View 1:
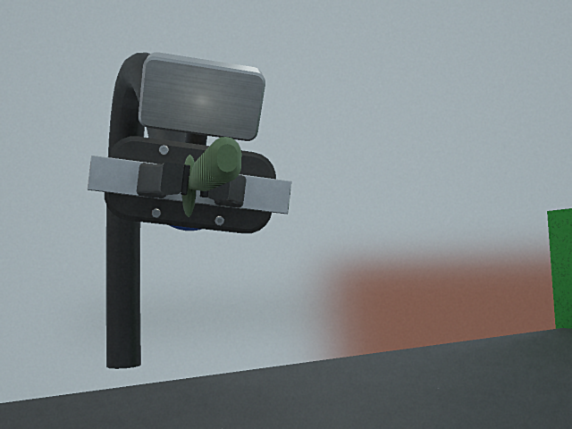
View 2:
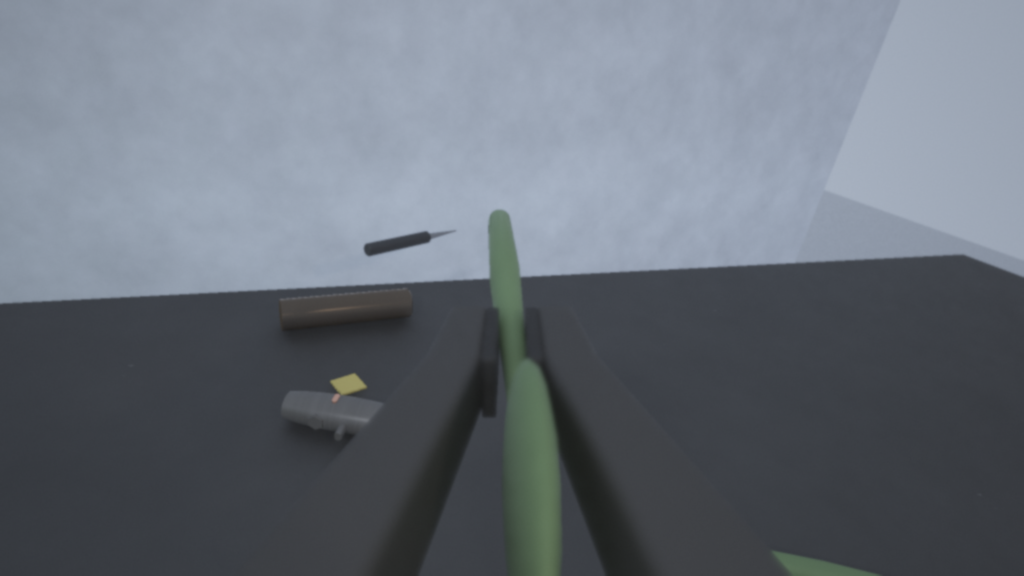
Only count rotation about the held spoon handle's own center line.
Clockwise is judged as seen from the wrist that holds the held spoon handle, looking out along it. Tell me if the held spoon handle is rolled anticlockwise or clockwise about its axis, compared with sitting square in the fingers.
clockwise
